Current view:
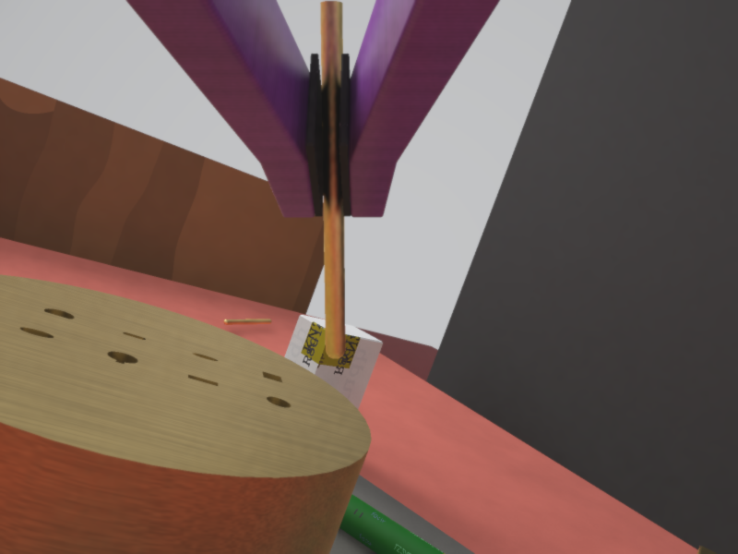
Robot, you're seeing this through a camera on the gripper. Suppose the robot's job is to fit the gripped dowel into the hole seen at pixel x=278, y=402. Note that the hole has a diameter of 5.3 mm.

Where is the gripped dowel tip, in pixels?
[335, 358]
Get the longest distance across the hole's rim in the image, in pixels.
26
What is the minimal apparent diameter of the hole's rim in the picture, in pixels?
7
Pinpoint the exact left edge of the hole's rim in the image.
[266, 397]
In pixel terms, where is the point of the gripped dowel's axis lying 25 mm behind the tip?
[334, 237]
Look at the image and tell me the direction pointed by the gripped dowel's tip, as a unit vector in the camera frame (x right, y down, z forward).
[0.00, 0.98, 0.21]
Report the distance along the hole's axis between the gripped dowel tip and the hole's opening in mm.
12.5 mm
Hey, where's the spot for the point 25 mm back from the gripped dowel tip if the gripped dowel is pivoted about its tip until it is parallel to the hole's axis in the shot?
[378, 243]
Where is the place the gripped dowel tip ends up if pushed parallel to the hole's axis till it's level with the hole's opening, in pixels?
[314, 414]
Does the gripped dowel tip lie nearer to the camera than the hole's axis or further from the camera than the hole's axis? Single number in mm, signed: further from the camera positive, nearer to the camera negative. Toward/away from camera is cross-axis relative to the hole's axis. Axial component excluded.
+0.4
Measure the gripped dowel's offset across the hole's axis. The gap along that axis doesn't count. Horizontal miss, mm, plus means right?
7.8 mm
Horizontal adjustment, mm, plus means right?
-7.8 mm
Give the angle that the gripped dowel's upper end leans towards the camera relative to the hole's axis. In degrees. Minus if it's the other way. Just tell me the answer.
+9
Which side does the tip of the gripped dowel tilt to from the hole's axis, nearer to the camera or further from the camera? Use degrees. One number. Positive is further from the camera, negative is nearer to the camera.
+9
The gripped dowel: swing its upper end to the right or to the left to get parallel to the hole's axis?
Right
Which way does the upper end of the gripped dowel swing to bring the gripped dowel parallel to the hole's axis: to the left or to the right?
Right
